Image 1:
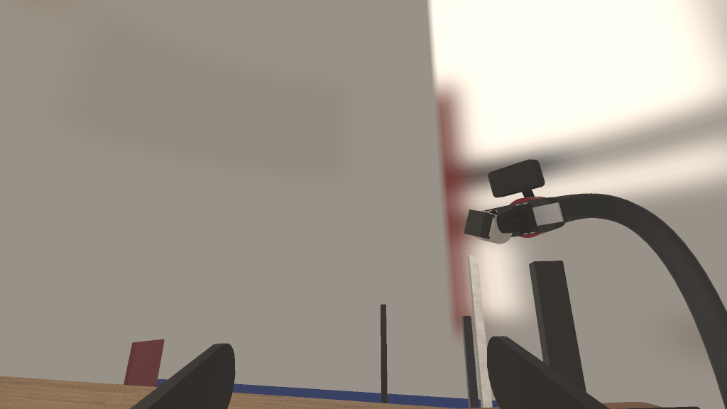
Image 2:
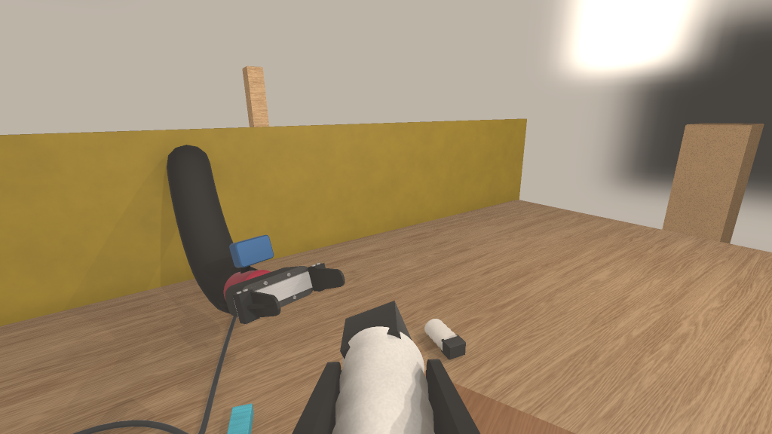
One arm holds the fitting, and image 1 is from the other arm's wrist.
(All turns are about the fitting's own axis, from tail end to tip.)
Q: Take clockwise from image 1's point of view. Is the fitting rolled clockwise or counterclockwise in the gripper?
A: clockwise
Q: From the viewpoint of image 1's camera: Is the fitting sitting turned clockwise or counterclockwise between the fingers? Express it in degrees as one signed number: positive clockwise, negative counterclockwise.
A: 20.9
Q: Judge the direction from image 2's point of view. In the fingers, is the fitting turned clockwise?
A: no
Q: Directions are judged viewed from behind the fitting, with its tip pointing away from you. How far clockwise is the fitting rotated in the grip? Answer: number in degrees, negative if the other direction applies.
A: -20.9
